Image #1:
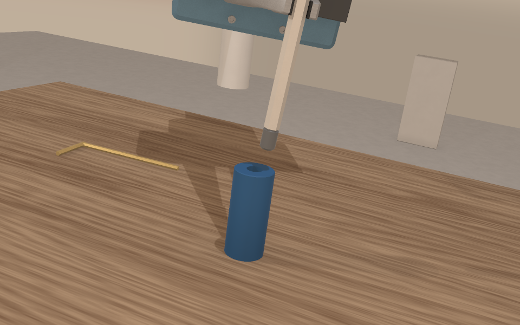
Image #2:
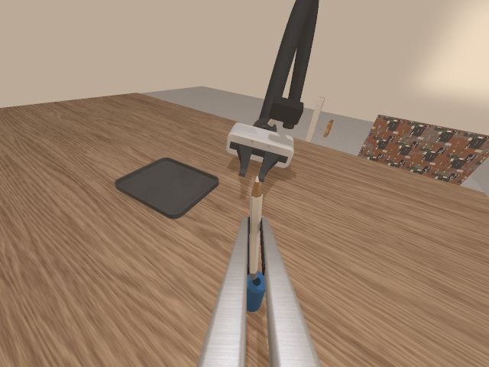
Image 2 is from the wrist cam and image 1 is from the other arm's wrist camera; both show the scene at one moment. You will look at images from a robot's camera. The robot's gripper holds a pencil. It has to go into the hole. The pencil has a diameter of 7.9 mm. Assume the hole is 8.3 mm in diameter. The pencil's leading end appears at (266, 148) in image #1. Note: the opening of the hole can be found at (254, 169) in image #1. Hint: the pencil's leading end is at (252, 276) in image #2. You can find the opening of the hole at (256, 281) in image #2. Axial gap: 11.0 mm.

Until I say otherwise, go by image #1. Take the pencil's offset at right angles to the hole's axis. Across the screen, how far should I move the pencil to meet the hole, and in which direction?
5 mm to the left
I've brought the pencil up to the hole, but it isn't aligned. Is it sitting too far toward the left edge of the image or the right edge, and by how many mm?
The right edge, 5 mm
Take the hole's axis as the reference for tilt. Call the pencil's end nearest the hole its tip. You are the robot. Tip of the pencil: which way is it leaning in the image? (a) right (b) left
b
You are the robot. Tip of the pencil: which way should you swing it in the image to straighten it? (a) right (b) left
a
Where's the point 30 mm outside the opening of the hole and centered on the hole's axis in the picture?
(262, 110)
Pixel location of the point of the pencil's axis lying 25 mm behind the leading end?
(277, 100)
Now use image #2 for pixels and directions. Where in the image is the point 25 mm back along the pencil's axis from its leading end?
(253, 260)
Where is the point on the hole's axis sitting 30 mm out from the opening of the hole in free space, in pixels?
(260, 264)
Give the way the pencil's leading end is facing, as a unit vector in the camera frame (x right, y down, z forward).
[0.00, 0.82, 0.57]
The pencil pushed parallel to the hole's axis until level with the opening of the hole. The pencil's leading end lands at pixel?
(251, 281)
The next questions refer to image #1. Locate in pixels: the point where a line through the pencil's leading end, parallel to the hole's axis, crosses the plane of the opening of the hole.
(263, 169)
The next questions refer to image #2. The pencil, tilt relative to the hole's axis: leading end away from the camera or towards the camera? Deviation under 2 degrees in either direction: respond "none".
none
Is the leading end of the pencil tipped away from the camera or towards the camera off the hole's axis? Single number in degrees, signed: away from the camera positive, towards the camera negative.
-1
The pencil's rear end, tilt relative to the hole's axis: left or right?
left
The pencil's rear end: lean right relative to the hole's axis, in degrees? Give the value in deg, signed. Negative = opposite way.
-5
